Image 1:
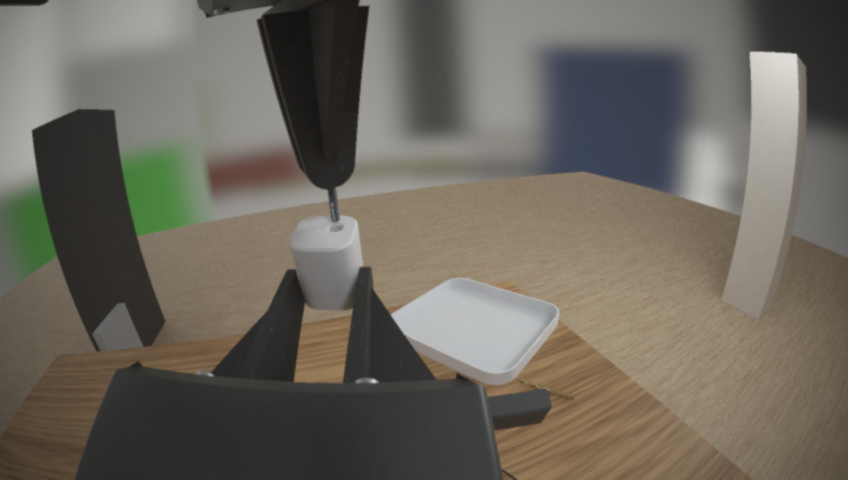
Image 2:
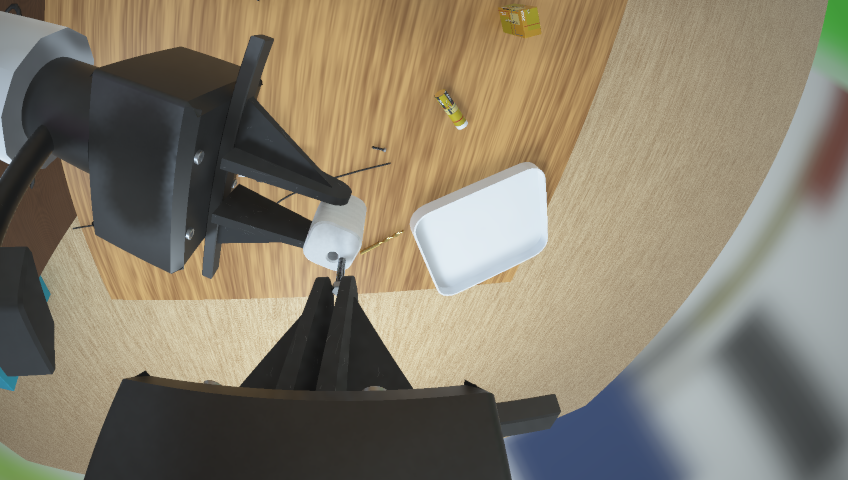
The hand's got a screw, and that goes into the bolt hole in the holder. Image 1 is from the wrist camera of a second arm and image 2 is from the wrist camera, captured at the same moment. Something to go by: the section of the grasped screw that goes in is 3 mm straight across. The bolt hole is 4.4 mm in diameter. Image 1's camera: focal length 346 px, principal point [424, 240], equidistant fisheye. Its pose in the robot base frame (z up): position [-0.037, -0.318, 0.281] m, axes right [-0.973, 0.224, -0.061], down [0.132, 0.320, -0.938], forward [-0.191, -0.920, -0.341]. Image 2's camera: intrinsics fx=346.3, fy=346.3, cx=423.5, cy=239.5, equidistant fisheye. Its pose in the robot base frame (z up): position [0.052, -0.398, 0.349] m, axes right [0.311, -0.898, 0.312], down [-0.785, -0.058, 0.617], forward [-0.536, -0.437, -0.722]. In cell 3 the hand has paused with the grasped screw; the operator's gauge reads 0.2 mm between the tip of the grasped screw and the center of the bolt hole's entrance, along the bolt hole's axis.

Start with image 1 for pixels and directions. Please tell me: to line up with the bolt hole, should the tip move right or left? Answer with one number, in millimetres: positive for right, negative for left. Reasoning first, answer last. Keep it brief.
Tip at [335, 220], bolt hole at [335, 227]
Gap along the axis ≈ 0.2 mm
Pushed straight in, it lands at [336, 221]
Its miss has a component of 1.5 px right
Scale that way ≈ 3.12 px/mm
Offset = 1.5 / 3.12 = 0.5 mm
Answer: -0.5
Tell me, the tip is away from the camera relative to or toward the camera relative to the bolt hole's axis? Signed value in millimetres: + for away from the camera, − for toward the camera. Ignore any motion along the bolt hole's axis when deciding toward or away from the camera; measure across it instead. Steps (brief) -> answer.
Image 1: tip at [335, 220], bolt hole at [335, 227]
Image 2: tip at [342, 260], bolt hole at [332, 257]
Let g be the gap along the axis, d the offset away from image 1's camera, and s the offset to the right in image 1
s ≈ 0.5 mm
In image 1 it looks 2.1 mm out along the axis: 0.85 g + 0.52 d = 2.1
In image 2 it looks 3.7 mm across the axis (right is positive): 1.0 d + 0.08 s = 3.7
Solving: g = 0.2 mm, d = 3.7 mm
Answer: 3.7
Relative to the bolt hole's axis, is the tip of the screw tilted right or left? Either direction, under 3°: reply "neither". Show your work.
Tip at [335, 220]
10 mm back along its center line: [332, 192]
If it were straight, that would be at [331, 192]
The difference has a component of 0.5 px right
At about 3.22 px/mm, that's 0.5 / 3.22 = 0.2 mm
Its tail end leans asin(0.2 / 10) = 1° that way, so its tip points left
Answer: neither
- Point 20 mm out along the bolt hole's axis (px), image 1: [326, 168]
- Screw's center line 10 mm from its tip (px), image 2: [340, 278]
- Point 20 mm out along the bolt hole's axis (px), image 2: [324, 294]
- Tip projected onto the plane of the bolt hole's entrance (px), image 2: [342, 259]
